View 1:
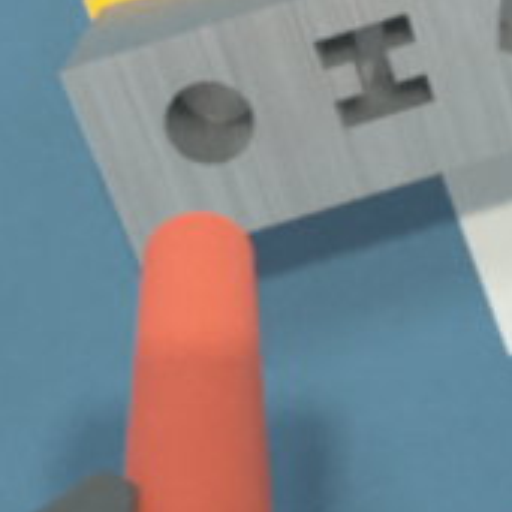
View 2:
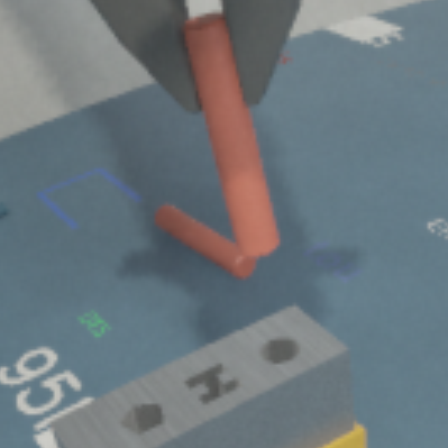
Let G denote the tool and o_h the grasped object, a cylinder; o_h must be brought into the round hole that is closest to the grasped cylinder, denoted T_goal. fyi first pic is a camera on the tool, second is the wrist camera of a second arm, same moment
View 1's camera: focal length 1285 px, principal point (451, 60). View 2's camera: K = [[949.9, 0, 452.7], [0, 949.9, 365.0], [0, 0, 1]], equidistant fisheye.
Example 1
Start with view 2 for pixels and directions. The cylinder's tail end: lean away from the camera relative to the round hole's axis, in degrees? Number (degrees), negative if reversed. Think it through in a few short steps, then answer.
If it were straight, the cylinder would be seen about 59° from end-on
It's seen about 62° from end-on
Its tail end leans 62 - 59 = 3° away from the camera, so its tip points towards the camera
Answer: 3
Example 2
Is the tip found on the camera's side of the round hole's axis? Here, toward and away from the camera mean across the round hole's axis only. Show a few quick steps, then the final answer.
View 2: tip at (259, 248), round hole at (280, 350)
View 1: tip at (197, 255), round hole at (209, 123)
Let g be the gap along the axis, d the offset away from view 2's camera, and s the offset to the right in view 2
s ≈ -2.1 mm
In view 2 it looks 28.6 mm out along the axis: 0.79 g + 0.61 d = 28.6
In view 1 it looks 14.1 mm out along the axis: 0.36 g + 0.93 d + 0.09 s = 14.1
Solving: g = 34.7 mm, d = 1.9 mm
Answer: No
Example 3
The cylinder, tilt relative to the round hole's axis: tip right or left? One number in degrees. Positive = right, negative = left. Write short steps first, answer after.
Tip at (259, 248)
50 mm back along its center line: (219, 79)
If it were straight, that would be at (239, 78)
The difference has a component of 20.5 px left
At about 4.0 px/mm, that's 20.5 / 4.0 = 5.1 mm
Its tail end leans asin(5.1 / 50) = 6° that way, so its tip points right
Answer: 6
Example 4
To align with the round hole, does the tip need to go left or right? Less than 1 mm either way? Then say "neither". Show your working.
Tip at (259, 248), round hole at (280, 350)
Gap along the axis ≈ 34.6 mm
Pushed straight in, it lands at (272, 347)
Its miss has a component of 7.2 px left
Scale that way ≈ 3.38 px/mm
Offset = 7.2 / 3.38 = 2.1 mm
Answer: Right
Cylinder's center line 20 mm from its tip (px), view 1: (197, 362)
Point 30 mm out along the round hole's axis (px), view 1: (184, 218)
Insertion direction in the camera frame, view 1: [-0.09, -0.30, 0.95]
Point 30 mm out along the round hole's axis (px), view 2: (269, 264)
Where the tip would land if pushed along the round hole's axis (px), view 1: (223, 139)
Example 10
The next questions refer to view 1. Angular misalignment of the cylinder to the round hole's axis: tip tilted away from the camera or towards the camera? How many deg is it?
2° towards
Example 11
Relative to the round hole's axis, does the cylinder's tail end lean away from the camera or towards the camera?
Away
